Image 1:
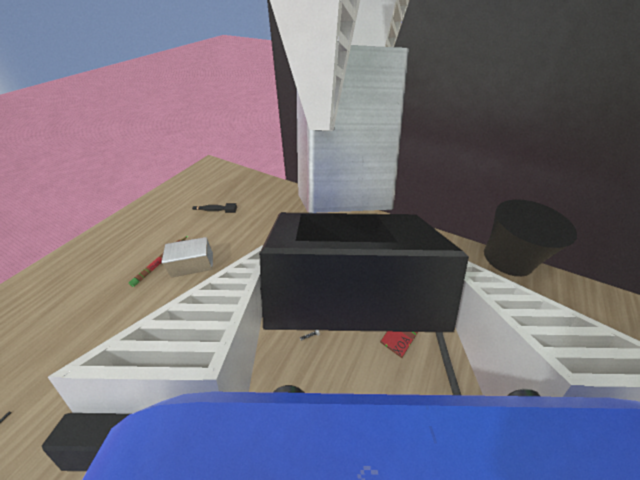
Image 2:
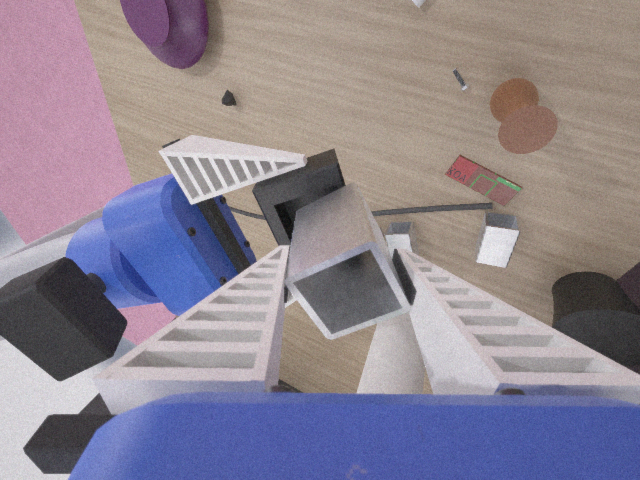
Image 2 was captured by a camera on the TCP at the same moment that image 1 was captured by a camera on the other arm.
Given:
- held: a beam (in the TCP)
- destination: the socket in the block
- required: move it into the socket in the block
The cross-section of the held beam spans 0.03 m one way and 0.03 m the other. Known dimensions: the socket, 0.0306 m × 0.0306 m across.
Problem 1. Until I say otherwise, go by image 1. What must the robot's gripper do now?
Roll the beam 10° clockwise, as seen from its rear end. Shift the beam 1 mm right and 11 mm closer to the camera. Then push it straight in.
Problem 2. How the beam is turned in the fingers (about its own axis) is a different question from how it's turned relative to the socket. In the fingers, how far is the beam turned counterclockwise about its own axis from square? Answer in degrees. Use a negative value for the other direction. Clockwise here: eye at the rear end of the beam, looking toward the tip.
+31
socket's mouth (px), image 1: (342, 226)
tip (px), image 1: (341, 200)
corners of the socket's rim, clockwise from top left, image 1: (300, 214), (377, 215), (398, 242), (295, 241)
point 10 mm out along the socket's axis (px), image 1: (343, 198)
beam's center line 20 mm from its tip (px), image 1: (343, 145)
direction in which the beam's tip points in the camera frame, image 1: [-0.01, 0.95, 0.32]
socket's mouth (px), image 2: (315, 223)
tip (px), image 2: (339, 223)
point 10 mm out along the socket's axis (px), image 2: (315, 233)
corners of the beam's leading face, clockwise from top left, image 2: (294, 211), (355, 180), (382, 234), (325, 260)
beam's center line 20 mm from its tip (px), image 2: (342, 247)
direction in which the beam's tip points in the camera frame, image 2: [0.01, -0.48, 0.88]
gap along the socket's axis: 7 mm
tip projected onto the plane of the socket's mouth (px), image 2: (338, 216)
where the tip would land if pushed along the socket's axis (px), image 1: (340, 217)
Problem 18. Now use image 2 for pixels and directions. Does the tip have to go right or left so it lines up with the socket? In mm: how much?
11 mm left
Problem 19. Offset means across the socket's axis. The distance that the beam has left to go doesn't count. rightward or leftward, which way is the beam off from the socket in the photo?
rightward
